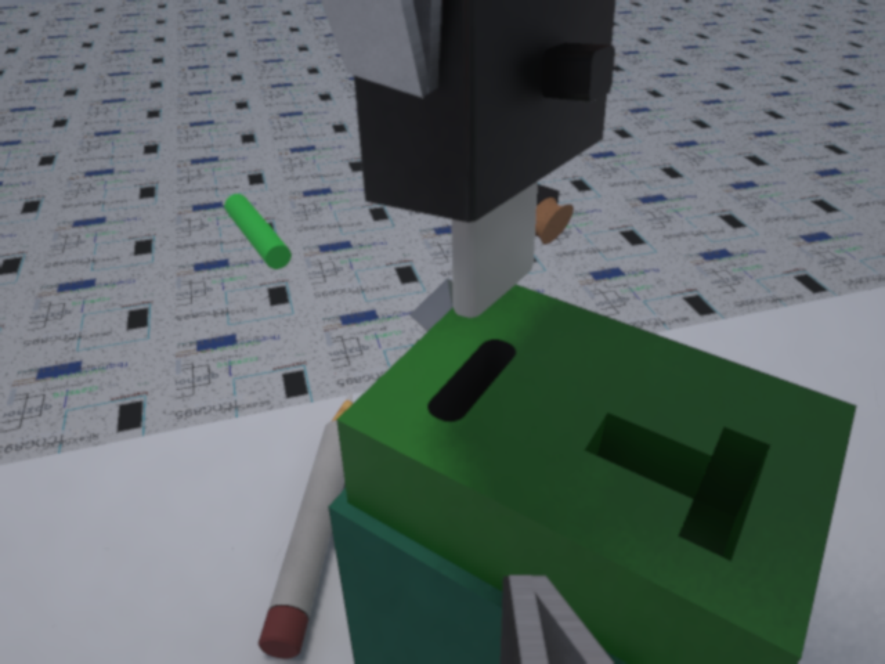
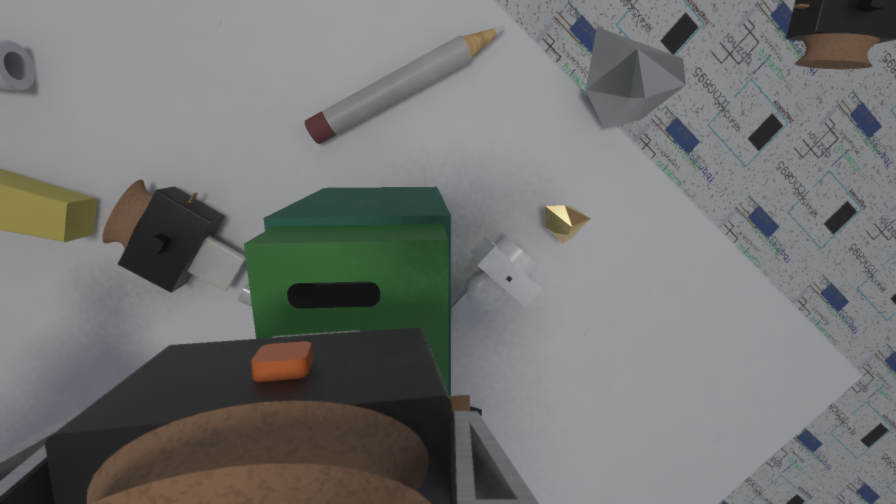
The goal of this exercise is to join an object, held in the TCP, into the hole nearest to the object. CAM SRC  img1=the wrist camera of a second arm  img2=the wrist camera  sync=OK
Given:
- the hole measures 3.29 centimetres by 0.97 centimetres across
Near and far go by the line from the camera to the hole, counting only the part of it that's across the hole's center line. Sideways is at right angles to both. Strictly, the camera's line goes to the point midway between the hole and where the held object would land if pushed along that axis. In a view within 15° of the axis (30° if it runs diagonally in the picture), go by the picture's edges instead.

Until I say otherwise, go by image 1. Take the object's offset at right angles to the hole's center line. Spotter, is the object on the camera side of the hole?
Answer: Yes
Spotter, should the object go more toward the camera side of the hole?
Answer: No
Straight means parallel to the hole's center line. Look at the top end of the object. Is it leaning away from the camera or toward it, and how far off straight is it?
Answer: Away from the camera, 8 degrees
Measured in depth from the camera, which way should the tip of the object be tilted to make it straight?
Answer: Away from the camera
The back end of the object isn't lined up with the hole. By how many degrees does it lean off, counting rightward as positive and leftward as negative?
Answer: -3°
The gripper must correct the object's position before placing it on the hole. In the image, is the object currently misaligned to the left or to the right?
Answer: To the right
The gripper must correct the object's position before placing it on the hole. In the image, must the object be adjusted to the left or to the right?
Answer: To the left
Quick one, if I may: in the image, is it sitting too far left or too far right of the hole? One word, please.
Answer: right
